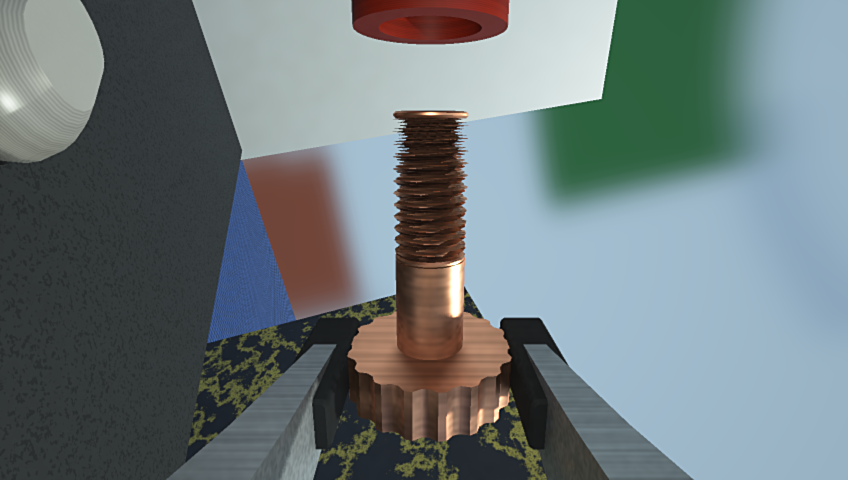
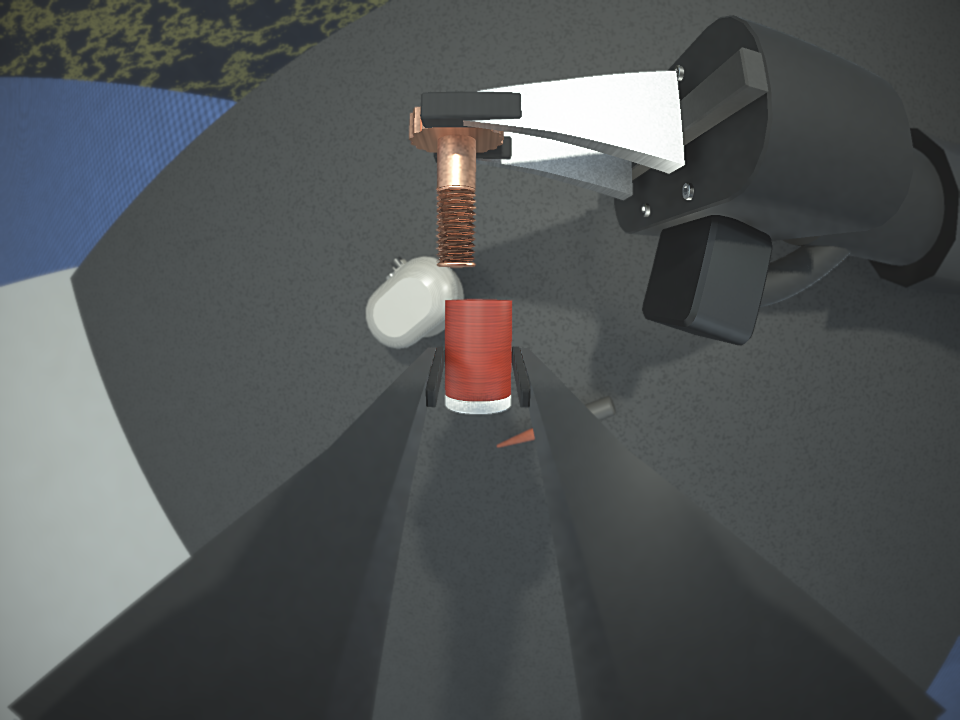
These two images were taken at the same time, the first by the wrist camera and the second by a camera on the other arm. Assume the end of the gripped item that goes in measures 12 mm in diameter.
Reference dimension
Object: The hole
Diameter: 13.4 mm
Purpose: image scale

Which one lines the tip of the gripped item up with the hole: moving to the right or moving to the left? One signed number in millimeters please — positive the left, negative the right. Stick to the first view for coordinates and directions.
0.1
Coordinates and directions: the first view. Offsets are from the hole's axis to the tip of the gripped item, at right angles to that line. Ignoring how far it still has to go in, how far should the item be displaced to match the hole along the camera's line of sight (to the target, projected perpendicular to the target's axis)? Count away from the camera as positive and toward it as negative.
-6.8 mm
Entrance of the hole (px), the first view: (430, 29)
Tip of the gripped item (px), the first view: (430, 111)
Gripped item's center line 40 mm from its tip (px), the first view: (429, 346)
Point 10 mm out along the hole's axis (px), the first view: (430, 109)
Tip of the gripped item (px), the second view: (455, 266)
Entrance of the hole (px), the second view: (478, 300)
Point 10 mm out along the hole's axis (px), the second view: (478, 266)
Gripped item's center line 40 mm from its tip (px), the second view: (456, 138)
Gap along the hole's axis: 10.1 mm
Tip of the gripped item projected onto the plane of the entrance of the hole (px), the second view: (455, 300)
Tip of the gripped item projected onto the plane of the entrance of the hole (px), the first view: (430, 40)
